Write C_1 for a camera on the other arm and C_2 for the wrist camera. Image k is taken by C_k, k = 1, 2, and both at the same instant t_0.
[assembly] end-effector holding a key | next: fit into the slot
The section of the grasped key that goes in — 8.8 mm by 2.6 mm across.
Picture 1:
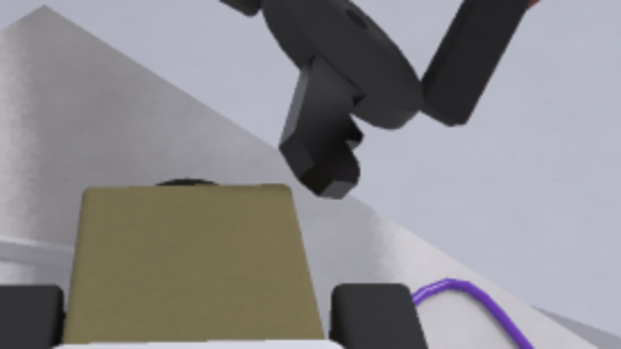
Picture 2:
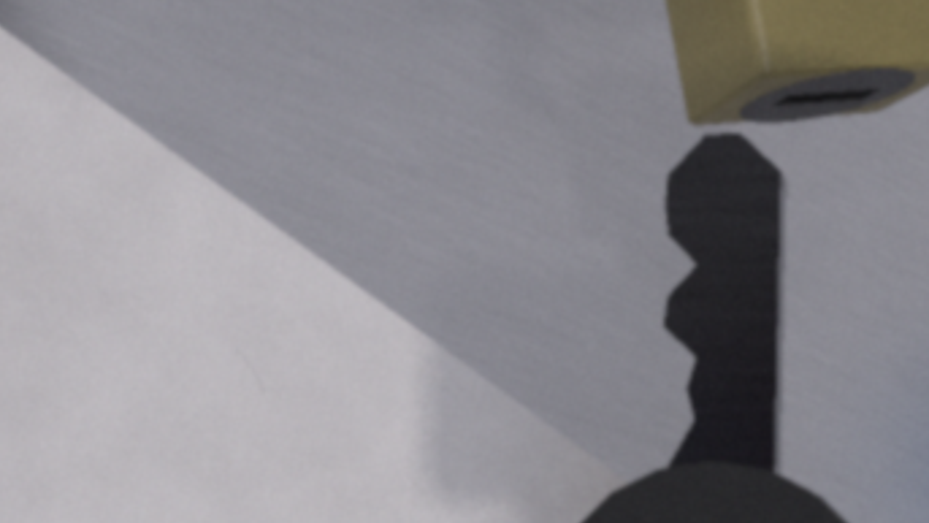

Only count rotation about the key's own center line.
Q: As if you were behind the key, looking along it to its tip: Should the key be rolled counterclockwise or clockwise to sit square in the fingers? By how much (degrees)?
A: 11.9 degrees clockwise

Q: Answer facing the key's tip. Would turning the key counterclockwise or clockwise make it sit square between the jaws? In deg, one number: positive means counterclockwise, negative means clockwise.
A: 11.9

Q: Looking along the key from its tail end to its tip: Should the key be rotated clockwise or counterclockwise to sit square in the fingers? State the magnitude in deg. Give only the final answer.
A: 11.9 degrees clockwise

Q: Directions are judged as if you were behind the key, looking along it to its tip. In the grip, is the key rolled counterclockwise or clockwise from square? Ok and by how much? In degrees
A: 11.9 degrees counterclockwise
